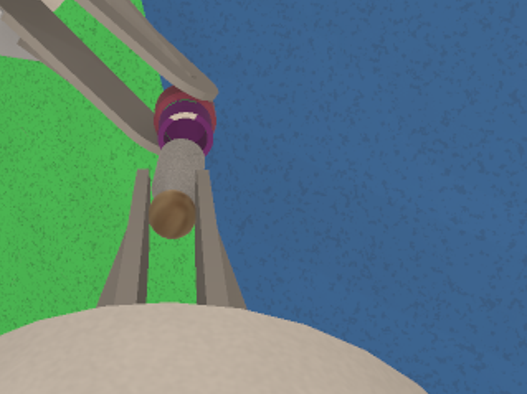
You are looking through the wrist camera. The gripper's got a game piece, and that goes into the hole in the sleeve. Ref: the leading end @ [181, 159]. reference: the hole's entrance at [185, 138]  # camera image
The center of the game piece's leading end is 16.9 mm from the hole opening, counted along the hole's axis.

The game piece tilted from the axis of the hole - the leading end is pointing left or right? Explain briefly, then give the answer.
Leading end at [181, 159]
30 mm back along its center line: [172, 212]
If it were straight, that would be at [182, 213]
The difference has a component of 10.2 px left
At about 4.47 px/mm, that's 10.2 / 4.47 = 2.3 mm
Its tail end leans asin(2.3 / 30) = 4° that way, so its leading end points right
Answer: Right

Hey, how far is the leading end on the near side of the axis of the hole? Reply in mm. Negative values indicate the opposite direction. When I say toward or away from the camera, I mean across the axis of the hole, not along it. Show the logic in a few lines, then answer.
Leading end at [181, 159], hole at [185, 138]
Gap along the axis ≈ 16.9 mm
Pushed straight in, it lands at [181, 135]
Its miss has a component of 3.3 px to the near side
Scale that way ≈ 3.29 px/mm
Offset = 3.3 / 3.29 = 1.0 mm
Answer: 1.0
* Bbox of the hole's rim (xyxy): [163, 118, 207, 158]
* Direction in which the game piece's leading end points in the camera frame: [0.10, -0.27, 0.96]
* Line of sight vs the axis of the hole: 22°
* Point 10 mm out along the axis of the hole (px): [186, 152]
